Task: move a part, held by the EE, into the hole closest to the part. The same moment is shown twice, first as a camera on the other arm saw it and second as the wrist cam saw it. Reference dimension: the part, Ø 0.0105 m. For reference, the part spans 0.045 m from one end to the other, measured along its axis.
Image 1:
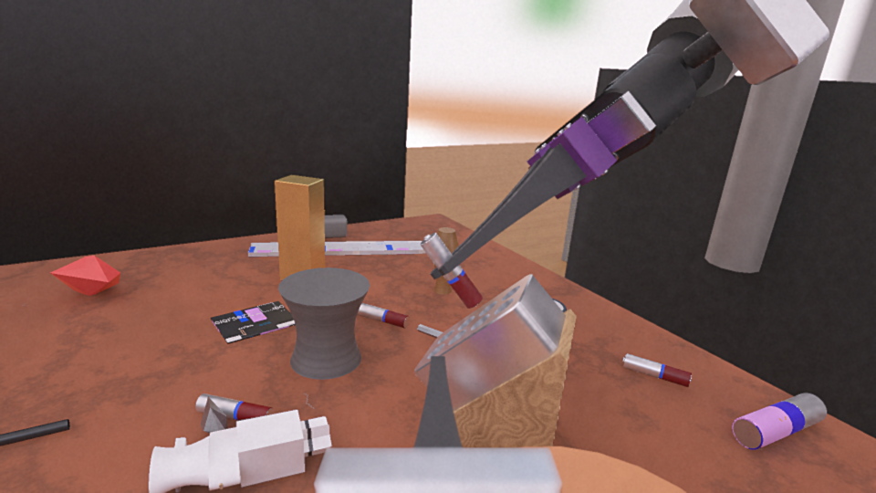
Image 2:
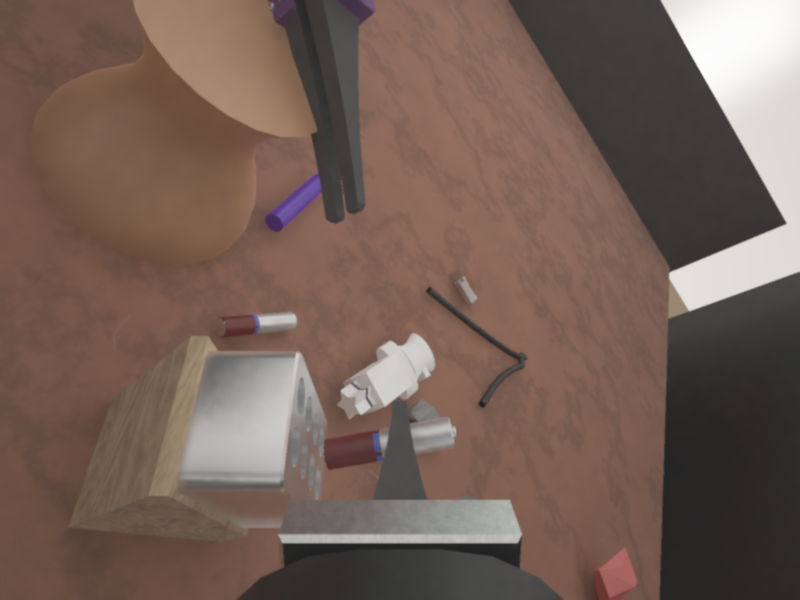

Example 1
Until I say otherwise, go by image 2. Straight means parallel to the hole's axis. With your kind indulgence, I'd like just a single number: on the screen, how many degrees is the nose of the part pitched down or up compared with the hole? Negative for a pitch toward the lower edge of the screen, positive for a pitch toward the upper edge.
-10°
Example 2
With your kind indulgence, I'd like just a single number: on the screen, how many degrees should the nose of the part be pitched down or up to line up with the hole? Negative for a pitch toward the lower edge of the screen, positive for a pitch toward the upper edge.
+10°
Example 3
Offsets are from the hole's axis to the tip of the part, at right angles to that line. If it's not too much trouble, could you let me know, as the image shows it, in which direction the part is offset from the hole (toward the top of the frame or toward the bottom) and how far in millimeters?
Toward the top of the frame, 2 mm
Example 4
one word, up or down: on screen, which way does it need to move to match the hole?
down
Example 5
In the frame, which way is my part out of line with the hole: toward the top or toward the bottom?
top
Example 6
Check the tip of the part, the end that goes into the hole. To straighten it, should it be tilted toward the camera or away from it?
Toward the camera
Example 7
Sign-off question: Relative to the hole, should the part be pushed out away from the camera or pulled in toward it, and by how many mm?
In toward the camera, 3 mm
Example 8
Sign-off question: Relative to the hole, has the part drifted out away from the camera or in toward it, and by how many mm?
Out away from the camera, 3 mm
